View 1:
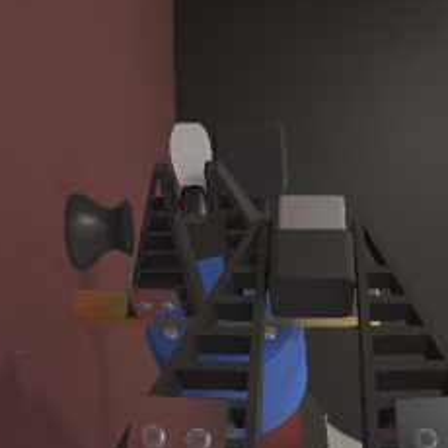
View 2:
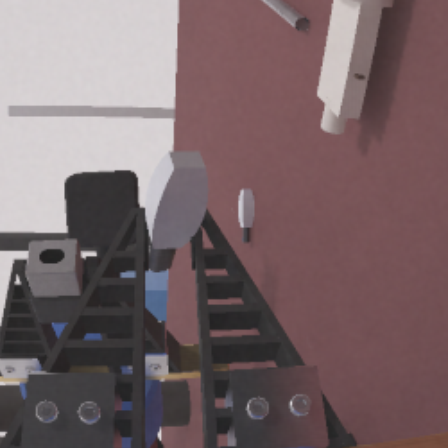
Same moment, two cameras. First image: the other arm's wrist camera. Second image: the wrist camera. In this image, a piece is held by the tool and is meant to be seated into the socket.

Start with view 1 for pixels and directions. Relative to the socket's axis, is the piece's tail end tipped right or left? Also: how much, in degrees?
11.4° left
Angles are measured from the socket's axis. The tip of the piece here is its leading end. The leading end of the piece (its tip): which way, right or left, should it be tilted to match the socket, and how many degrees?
Left, 11.4°
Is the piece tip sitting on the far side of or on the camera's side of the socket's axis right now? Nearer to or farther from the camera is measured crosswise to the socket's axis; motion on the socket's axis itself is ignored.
Far side
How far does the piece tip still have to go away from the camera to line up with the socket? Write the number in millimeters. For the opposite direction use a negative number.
-15.0
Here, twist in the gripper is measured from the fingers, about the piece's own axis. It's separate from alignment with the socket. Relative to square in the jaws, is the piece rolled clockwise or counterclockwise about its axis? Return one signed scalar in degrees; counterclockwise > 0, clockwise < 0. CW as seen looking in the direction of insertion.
12.0
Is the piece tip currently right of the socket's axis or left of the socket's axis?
Left
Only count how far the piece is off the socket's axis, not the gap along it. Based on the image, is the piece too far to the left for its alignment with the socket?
Yes
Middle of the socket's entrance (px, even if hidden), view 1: (311, 213)
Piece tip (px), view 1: (195, 219)
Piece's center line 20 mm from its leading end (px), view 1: (190, 166)
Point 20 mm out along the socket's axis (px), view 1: (311, 155)
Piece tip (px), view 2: (158, 265)
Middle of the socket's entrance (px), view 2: (51, 256)
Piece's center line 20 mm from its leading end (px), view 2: (172, 212)
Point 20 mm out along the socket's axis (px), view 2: (37, 207)
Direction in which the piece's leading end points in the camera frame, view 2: [-0.17, 0.68, 0.72]
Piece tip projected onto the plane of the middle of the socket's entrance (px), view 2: (159, 282)
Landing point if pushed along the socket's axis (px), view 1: (191, 242)
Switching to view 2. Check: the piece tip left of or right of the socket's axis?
Right
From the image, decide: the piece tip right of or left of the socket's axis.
Right
